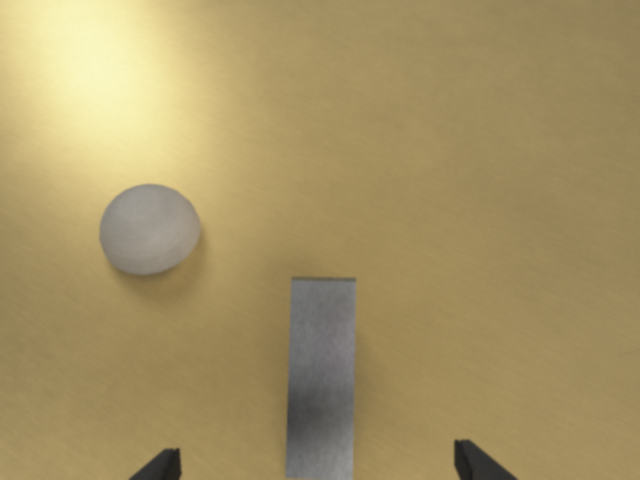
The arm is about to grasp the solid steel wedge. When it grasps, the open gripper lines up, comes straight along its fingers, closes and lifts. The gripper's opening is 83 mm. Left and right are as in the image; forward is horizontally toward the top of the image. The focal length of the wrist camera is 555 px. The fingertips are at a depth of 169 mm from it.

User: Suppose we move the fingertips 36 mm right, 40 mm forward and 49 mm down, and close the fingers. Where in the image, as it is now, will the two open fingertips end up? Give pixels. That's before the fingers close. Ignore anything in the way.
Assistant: (308, 390) and (507, 384)

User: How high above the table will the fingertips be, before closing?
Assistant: 7 mm

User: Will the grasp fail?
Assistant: Yes
